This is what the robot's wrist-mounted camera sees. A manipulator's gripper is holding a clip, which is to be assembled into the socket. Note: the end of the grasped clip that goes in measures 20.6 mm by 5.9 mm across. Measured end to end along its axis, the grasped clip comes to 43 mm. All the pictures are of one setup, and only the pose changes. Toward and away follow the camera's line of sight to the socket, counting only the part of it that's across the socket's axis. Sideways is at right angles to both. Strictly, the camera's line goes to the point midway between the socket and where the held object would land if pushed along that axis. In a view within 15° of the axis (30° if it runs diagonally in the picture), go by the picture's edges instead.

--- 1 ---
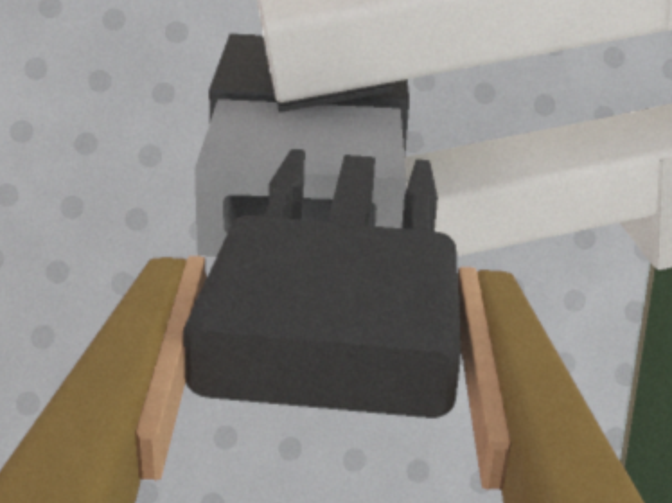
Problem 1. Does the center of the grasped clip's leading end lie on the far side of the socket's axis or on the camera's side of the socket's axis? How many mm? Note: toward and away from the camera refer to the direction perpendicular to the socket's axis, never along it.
Camera's side, 9.7 mm
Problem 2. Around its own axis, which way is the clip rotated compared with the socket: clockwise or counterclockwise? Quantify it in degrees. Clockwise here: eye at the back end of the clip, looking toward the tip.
0 degrees
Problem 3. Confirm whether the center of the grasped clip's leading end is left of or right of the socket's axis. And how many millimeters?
Right, 7.6 mm
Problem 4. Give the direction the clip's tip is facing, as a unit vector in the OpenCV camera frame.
[0.06, -0.37, 0.93]

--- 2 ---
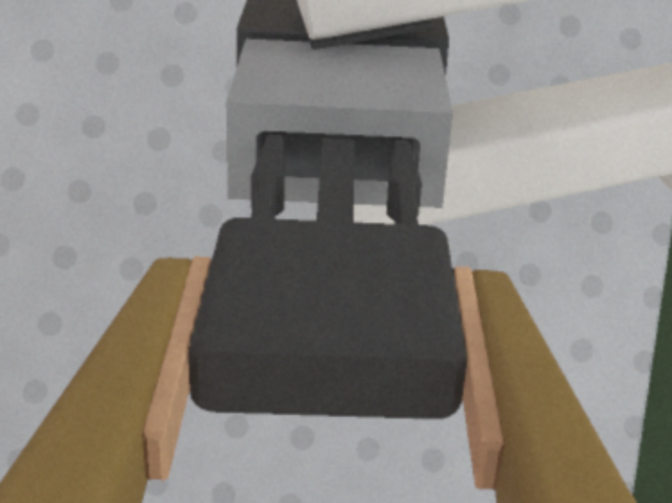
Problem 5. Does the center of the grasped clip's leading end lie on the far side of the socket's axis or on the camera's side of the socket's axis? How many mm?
0.0 mm
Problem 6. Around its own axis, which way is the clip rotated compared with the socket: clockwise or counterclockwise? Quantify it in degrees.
0 degrees
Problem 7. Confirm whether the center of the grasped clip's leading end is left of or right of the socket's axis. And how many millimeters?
0.0 mm
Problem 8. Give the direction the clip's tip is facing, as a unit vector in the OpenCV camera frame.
[-0.02, -0.45, 0.89]

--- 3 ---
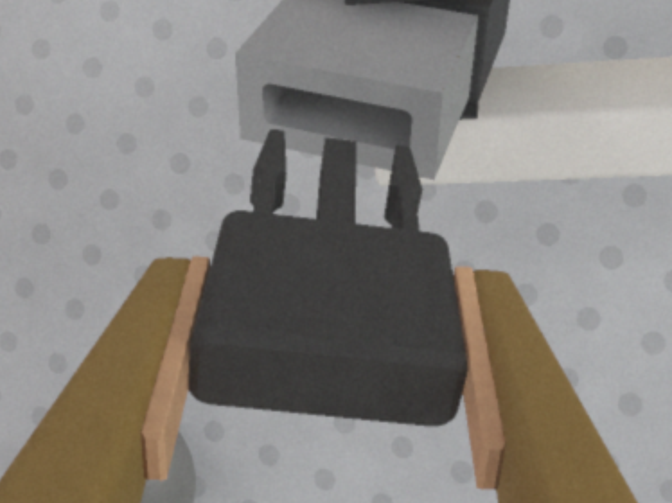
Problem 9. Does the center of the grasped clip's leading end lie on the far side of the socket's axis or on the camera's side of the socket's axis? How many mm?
Far side, 0.1 mm
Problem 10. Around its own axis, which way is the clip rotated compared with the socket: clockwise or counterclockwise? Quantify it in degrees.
Clockwise, 5 degrees
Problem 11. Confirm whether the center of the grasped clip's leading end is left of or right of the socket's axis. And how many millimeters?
Right, 3.0 mm
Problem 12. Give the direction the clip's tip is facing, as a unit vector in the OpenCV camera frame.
[-0.02, -0.45, 0.89]

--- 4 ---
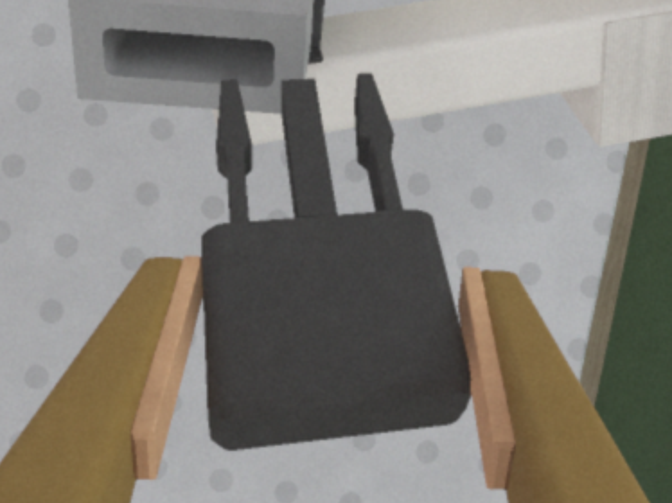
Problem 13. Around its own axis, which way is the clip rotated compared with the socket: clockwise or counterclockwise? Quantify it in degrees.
Counterclockwise, 2 degrees
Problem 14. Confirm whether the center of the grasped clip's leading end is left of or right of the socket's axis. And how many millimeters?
Right, 14.0 mm
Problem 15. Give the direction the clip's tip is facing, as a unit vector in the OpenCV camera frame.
[-0.16, -0.74, 0.66]

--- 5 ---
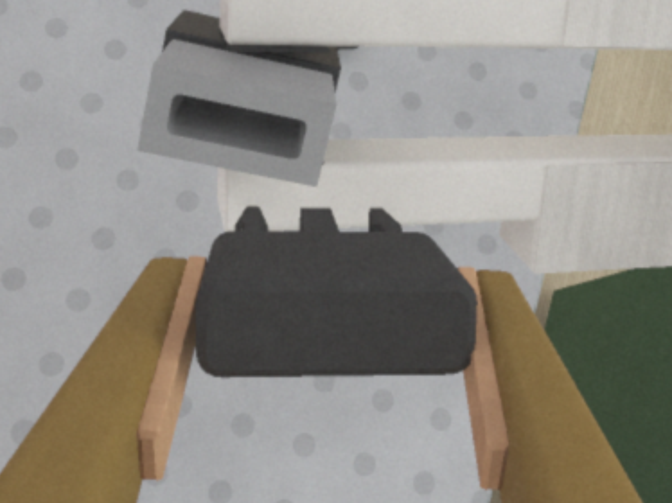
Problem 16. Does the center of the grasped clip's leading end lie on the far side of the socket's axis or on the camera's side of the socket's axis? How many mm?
Far side, 6.0 mm
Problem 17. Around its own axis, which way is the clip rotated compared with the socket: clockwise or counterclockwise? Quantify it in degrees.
Counterclockwise, 11 degrees
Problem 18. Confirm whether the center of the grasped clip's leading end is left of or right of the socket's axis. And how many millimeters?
Right, 12.3 mm
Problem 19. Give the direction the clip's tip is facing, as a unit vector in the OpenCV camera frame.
[-0.12, -0.11, 0.99]

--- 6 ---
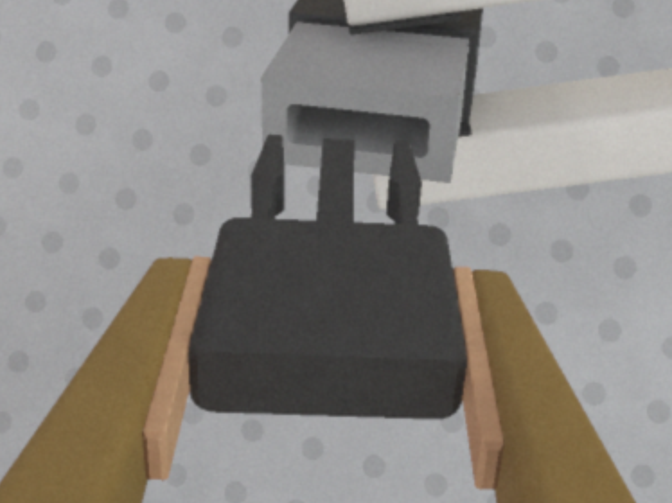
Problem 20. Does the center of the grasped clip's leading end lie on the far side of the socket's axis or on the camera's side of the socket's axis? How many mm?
Camera's side, 3.8 mm
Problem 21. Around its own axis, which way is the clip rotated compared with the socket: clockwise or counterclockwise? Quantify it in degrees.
Clockwise, 1 degree
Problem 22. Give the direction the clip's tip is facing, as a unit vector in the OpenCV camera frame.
[-0.02, -0.45, 0.89]

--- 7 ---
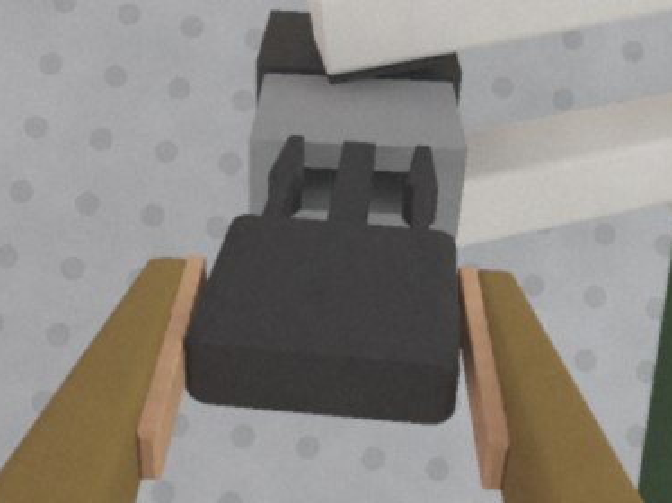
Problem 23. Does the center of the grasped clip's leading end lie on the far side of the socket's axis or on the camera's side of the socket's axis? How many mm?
Camera's side, 5.8 mm
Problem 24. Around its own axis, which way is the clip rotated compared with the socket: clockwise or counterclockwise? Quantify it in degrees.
0 degrees
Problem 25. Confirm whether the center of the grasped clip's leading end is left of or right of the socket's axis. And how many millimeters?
Right, 0.3 mm
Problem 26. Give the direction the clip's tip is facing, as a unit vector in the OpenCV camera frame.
[0.06, -0.44, 0.90]

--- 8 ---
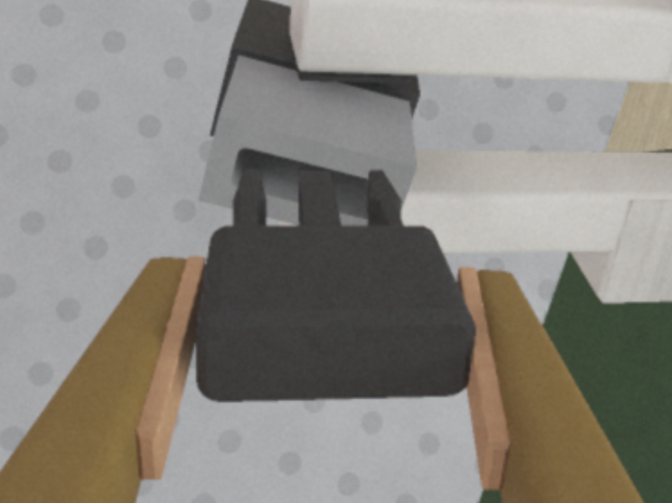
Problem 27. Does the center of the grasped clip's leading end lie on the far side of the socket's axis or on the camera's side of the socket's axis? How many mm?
Camera's side, 4.8 mm
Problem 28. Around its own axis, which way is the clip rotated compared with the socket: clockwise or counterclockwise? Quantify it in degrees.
Counterclockwise, 13 degrees
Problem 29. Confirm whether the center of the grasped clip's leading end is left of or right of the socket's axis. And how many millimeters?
Right, 1.0 mm
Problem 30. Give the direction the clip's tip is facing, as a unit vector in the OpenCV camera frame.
[-0.12, -0.29, 0.95]
